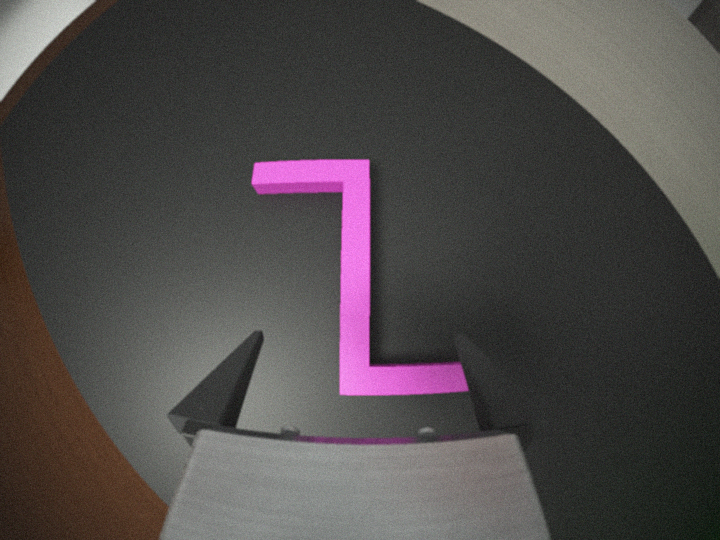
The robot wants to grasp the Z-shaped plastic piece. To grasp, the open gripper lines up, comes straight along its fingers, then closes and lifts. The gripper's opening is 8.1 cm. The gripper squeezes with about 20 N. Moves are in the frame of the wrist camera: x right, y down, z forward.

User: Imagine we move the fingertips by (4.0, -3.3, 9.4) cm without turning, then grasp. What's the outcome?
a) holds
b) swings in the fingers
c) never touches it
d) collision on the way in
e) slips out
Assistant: d
